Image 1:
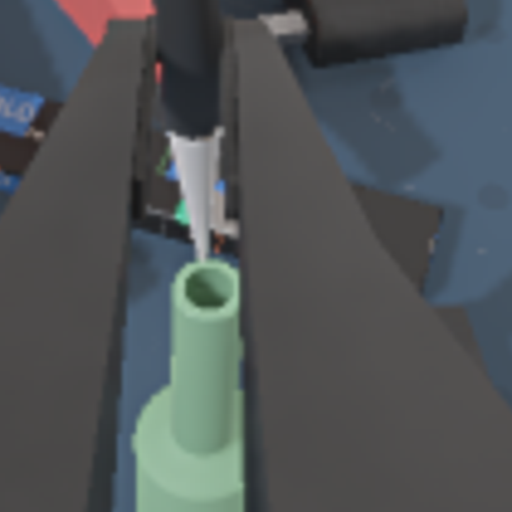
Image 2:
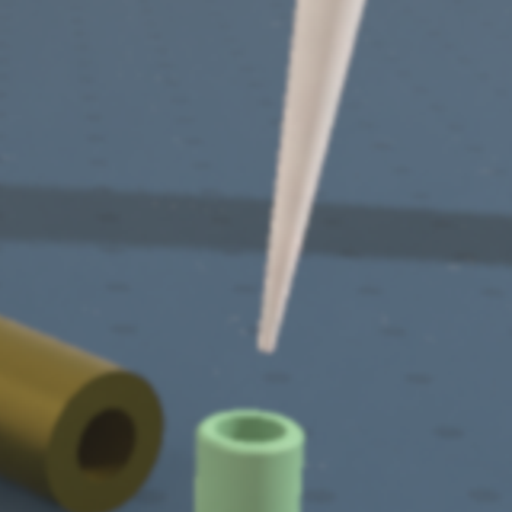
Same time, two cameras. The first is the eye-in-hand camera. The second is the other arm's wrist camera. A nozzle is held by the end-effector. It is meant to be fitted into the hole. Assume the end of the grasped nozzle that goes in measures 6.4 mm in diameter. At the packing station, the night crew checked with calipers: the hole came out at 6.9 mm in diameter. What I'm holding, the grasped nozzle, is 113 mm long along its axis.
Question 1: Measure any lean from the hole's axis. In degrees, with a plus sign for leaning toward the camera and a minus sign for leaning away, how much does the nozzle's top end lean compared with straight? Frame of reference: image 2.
-7°

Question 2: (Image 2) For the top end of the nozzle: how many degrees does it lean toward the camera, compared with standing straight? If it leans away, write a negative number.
-7°

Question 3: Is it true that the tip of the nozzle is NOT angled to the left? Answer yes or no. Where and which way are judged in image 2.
no

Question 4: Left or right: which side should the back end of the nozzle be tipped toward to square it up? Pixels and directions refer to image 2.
Left

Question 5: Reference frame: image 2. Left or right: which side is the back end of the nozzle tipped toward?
Right

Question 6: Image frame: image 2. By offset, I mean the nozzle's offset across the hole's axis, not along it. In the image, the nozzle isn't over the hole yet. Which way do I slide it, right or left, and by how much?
Left, 1 mm

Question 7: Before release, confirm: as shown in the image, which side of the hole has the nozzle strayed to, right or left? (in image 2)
Right

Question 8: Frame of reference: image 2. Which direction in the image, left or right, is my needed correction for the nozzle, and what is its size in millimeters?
Left, 1 mm
